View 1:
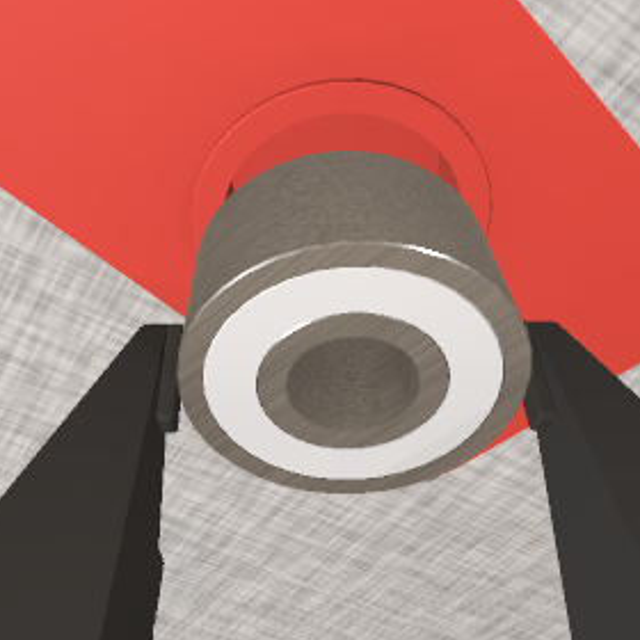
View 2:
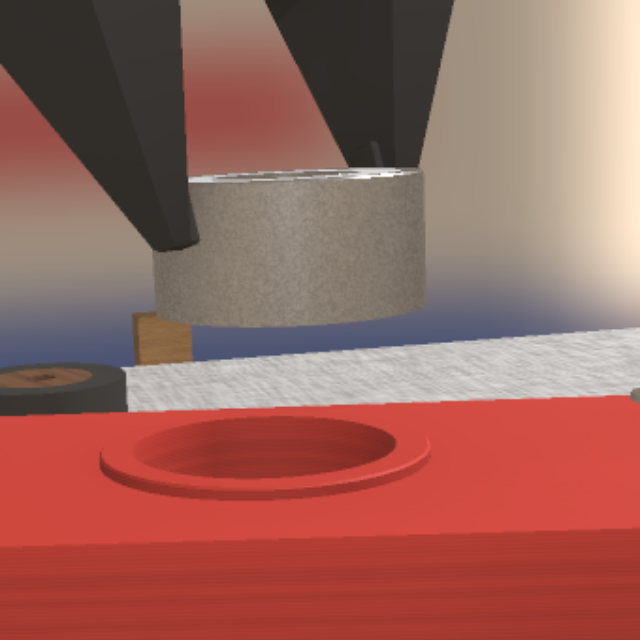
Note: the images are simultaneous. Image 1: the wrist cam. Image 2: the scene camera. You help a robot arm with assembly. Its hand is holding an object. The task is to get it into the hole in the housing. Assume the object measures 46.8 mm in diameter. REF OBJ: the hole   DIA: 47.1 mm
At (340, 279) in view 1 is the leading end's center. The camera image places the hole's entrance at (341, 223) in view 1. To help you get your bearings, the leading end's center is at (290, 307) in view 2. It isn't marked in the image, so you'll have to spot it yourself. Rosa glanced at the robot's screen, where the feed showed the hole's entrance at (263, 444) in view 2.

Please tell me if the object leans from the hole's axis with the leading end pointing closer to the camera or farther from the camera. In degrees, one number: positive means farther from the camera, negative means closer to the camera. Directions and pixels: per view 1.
-1

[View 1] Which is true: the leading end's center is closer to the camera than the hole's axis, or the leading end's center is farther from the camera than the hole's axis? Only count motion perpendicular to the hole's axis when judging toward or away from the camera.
closer

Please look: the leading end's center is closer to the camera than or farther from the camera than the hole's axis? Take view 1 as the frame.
closer

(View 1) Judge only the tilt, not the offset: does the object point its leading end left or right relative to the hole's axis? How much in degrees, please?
0 degrees

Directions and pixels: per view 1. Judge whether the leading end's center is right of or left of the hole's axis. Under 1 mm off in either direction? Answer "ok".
left
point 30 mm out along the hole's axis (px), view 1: (356, 326)
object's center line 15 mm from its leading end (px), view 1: (347, 345)
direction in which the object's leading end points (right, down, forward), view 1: [0.01, -0.53, 0.85]
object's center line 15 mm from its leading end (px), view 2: (286, 220)
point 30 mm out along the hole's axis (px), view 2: (257, 277)
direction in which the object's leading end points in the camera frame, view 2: [0.05, 0.98, 0.17]
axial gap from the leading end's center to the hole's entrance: 24.8 mm
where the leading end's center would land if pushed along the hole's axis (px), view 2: (294, 446)
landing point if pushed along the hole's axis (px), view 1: (330, 200)
